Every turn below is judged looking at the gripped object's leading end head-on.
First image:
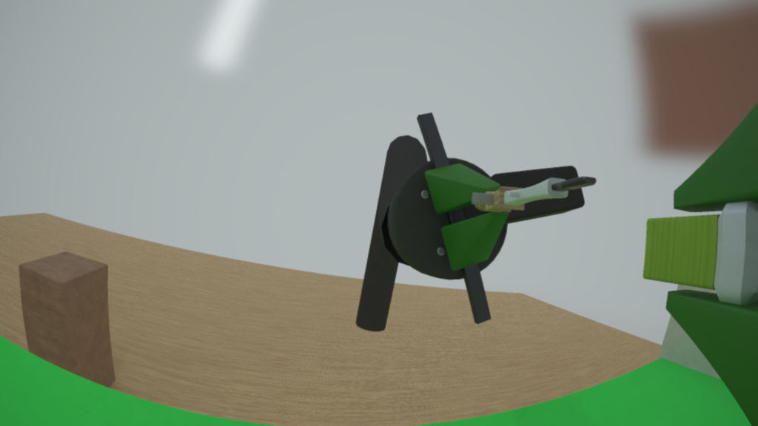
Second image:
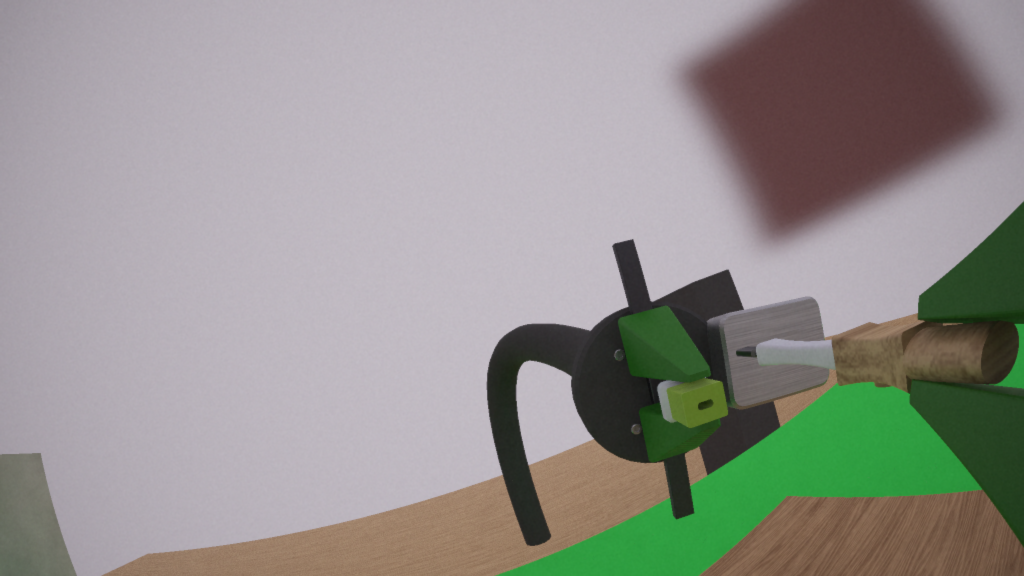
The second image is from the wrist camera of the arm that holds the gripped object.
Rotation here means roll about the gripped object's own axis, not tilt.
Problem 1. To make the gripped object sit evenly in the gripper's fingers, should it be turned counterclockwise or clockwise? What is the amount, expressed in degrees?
counterclockwise, 18°
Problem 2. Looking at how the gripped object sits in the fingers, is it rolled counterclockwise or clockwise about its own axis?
clockwise
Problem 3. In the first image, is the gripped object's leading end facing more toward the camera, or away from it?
toward
